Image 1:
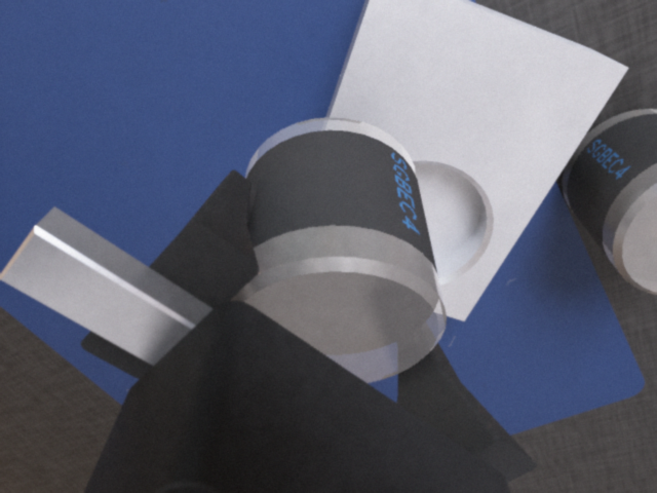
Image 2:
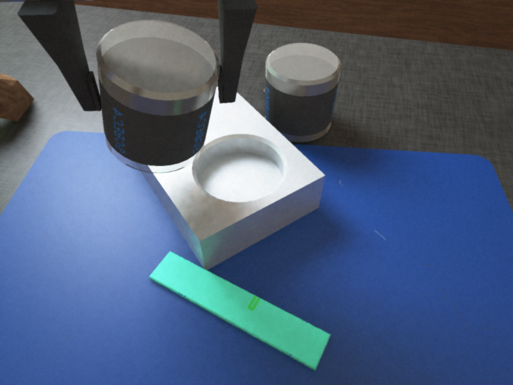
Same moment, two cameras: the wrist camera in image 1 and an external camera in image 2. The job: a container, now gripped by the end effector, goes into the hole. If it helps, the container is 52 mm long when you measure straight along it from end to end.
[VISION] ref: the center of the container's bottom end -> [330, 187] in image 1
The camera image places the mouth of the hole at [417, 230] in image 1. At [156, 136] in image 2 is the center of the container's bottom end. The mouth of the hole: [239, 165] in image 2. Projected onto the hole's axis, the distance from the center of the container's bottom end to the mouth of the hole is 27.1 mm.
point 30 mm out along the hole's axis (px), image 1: [425, 278]
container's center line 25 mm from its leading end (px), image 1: [332, 249]
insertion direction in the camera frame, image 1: [0.06, -0.53, 0.85]
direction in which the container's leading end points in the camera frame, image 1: [-0.02, -0.72, 0.69]
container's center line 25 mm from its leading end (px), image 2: [158, 101]
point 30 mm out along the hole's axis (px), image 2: [237, 125]
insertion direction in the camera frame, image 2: [0.00, 0.65, 0.76]
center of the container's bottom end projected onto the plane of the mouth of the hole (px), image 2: [165, 172]
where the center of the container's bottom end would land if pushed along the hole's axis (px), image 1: [335, 152]
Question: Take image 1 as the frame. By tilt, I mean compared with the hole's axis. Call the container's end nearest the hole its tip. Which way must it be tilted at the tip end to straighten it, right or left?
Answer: right
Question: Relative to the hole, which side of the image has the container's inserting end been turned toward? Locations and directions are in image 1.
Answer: Left
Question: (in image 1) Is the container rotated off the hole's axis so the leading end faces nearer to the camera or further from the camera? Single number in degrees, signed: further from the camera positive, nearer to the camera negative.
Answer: -15
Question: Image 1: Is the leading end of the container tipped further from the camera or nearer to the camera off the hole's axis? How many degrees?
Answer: 15° nearer
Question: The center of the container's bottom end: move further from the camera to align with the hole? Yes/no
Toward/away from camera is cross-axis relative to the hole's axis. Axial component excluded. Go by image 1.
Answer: yes
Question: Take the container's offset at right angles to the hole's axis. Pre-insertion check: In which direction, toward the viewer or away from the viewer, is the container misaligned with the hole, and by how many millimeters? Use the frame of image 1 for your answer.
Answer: Toward the viewer, 33.0 mm
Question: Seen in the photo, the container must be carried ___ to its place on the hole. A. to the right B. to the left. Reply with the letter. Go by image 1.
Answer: A
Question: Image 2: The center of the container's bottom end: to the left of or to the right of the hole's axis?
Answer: left
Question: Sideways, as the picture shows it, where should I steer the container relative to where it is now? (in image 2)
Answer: Further right
